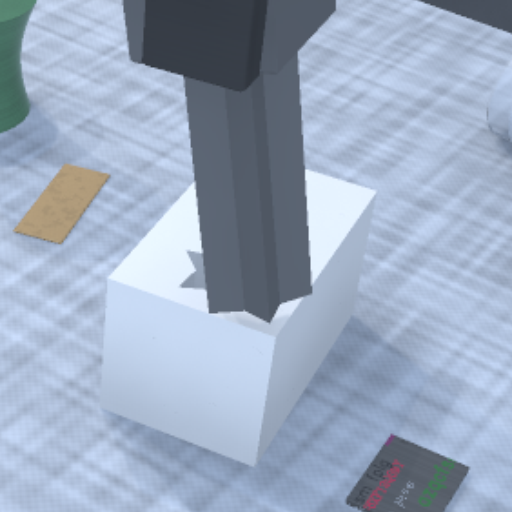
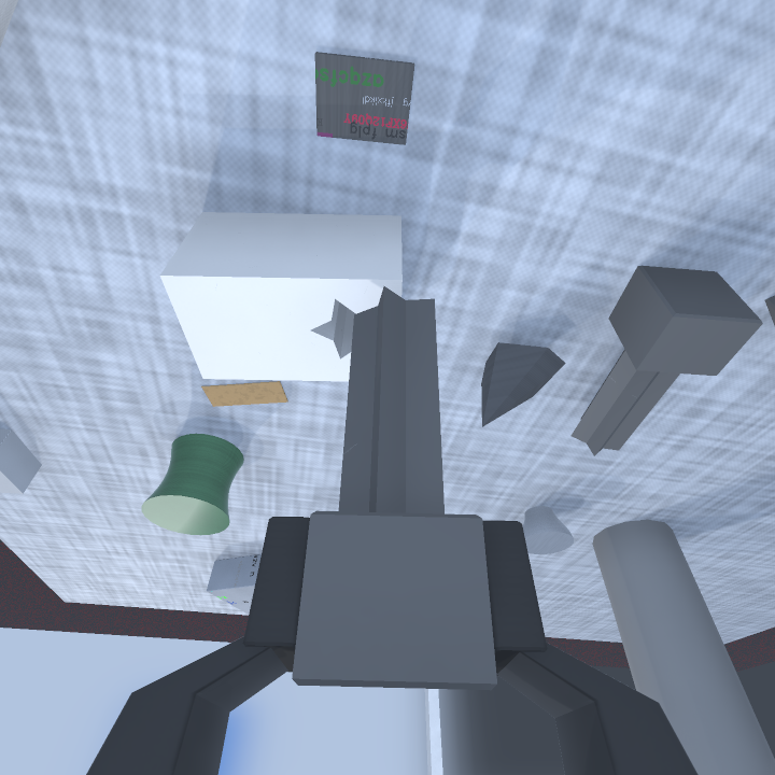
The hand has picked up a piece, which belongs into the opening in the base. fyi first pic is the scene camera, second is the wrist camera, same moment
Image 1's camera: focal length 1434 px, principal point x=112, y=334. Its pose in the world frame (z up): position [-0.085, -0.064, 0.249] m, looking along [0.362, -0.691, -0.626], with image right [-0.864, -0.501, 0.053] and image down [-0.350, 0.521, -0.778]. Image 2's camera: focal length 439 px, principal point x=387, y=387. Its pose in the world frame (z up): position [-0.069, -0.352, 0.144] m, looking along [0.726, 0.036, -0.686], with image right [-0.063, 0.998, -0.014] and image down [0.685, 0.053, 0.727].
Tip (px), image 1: x=256, y=295
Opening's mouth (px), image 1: x=225, y=274
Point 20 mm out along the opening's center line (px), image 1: x=233, y=213
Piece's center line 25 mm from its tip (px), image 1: x=249, y=210
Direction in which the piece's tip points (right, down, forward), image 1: [0.13, 0.83, 0.54]
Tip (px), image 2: x=397, y=315
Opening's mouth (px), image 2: x=350, y=331
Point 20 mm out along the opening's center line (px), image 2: x=346, y=368
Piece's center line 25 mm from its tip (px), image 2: x=396, y=378
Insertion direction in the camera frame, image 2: [0.01, -0.73, 0.69]
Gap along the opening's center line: 9.9 mm
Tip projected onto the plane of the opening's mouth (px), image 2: x=397, y=298
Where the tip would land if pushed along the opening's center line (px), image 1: x=252, y=325

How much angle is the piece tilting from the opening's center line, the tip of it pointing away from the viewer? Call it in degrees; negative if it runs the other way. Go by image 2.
-11.8

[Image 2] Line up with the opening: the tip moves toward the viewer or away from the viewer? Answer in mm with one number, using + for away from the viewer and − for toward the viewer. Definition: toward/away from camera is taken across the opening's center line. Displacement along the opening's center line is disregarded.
+16.1

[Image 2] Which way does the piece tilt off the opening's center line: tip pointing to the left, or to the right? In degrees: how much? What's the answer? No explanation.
0.4° left

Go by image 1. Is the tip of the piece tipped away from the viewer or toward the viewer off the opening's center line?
Toward

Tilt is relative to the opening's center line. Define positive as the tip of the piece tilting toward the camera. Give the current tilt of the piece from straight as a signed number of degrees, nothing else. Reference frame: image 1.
4.1

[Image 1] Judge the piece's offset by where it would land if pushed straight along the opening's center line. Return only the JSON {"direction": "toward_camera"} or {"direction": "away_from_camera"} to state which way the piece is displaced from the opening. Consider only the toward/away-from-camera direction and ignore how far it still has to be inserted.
{"direction": "toward_camera"}

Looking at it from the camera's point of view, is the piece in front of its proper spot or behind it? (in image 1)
front
